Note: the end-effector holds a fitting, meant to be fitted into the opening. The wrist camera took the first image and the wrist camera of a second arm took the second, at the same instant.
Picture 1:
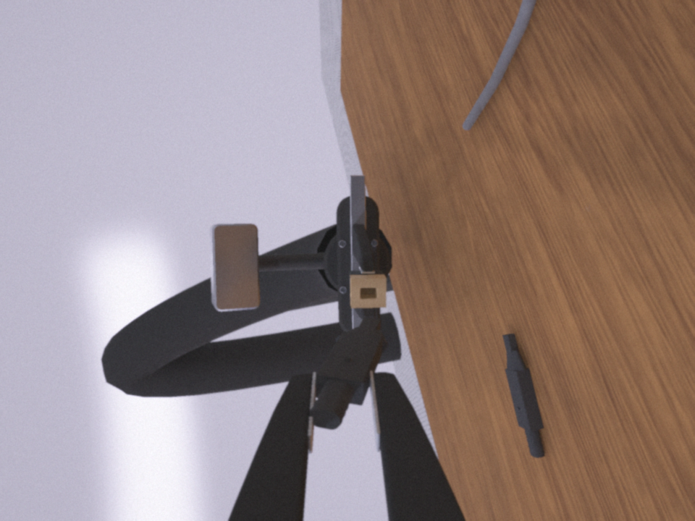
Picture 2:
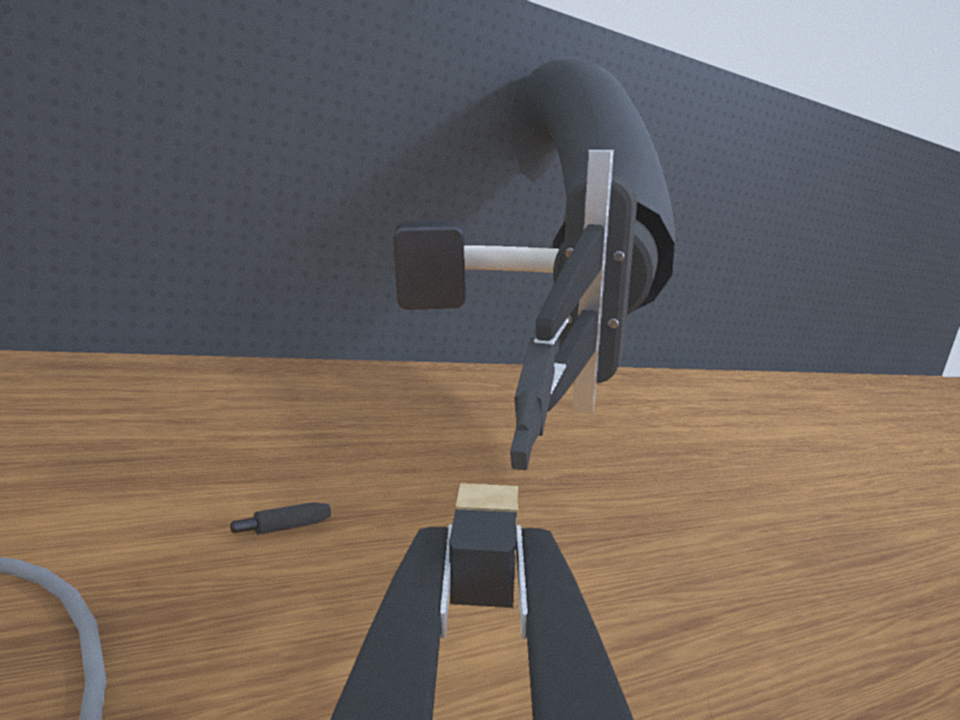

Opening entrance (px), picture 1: [368, 293]
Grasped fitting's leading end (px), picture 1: [372, 323]
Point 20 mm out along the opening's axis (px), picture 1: [371, 303]
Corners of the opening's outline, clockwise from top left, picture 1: [360, 287], [377, 287], [377, 298], [360, 298]
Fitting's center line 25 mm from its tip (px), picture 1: [358, 350]
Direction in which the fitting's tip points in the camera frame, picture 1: [0.24, -0.27, 0.93]
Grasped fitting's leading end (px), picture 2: [518, 460]
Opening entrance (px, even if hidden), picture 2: [488, 514]
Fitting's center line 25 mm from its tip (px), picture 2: [531, 405]
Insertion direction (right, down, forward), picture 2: [-0.08, 0.35, -0.94]
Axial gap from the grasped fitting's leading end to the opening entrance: 26.7 mm
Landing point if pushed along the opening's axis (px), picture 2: [516, 514]
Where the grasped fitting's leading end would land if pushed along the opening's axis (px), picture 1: [368, 307]

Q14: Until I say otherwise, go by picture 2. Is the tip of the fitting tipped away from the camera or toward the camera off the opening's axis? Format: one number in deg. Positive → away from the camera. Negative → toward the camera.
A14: 15.7

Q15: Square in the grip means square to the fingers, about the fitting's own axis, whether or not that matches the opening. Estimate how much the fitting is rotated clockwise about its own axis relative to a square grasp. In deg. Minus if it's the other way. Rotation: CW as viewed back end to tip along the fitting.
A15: 2.6

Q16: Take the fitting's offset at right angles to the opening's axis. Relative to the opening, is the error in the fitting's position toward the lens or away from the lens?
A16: Toward the lens

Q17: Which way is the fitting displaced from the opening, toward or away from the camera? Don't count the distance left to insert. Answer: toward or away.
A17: toward

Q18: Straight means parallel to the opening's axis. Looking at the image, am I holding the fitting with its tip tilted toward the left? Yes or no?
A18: Yes

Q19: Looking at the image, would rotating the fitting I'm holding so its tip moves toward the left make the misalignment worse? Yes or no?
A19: Yes

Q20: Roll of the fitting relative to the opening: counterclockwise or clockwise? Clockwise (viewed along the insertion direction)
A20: Clockwise

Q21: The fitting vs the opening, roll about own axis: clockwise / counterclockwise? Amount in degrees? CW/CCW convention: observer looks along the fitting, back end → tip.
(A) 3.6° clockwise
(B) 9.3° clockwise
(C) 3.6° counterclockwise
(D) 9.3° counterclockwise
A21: A

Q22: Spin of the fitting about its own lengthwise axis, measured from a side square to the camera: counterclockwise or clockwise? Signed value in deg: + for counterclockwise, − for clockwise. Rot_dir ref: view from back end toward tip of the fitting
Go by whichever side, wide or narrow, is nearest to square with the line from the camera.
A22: -12.6
